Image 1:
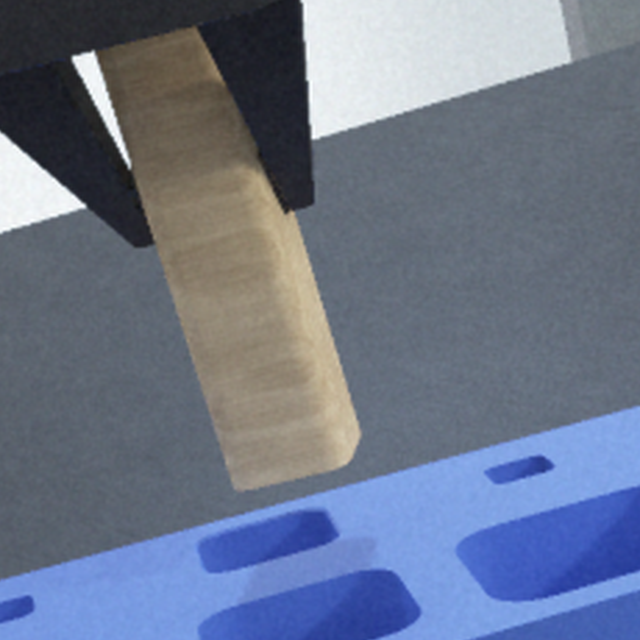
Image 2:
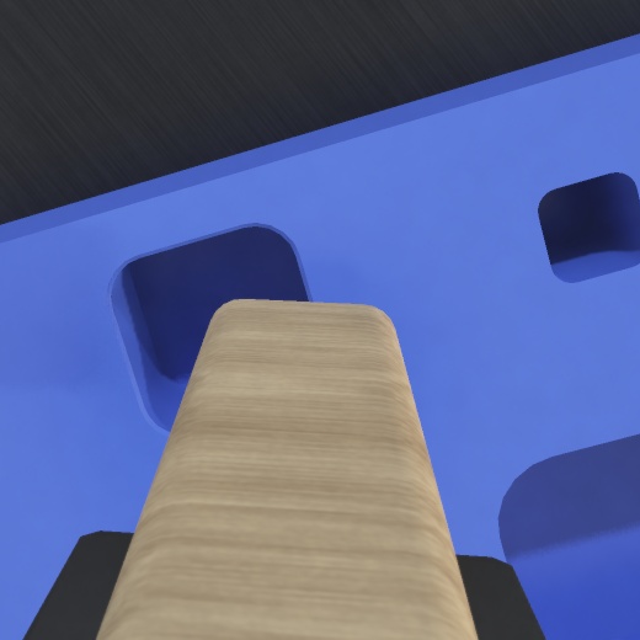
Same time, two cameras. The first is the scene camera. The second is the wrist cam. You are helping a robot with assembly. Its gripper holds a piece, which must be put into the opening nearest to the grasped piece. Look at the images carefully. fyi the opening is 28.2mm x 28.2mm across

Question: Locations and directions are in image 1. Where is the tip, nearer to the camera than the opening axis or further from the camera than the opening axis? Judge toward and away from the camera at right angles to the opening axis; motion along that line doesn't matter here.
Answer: Nearer

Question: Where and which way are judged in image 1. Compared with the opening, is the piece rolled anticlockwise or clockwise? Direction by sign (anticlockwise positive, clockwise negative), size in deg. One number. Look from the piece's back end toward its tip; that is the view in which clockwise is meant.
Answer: -18

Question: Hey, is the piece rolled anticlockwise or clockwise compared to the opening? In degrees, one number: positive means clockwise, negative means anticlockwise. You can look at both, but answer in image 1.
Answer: 18

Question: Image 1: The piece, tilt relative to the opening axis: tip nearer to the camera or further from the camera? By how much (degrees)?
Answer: 0 deg

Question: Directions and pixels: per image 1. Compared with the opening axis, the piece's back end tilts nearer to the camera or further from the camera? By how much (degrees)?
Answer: 0 deg
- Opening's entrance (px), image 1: (266, 539)
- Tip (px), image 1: (298, 460)
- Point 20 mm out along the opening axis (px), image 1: (244, 449)
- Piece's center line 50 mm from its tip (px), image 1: (227, 230)
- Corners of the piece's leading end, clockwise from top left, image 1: (251, 454), (363, 428), (347, 466), (230, 494)
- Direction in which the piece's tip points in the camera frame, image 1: [0.24, 0.93, 0.29]
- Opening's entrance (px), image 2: (218, 333)
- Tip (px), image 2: (299, 391)
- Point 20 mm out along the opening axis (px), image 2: (214, 371)
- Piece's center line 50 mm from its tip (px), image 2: (291, 560)
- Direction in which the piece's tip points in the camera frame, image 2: [0.11, -0.22, 0.97]
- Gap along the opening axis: 17 mm
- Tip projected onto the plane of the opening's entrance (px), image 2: (294, 358)
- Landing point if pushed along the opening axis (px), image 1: (316, 535)

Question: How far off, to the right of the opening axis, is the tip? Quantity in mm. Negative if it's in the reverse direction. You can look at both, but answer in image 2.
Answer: 11
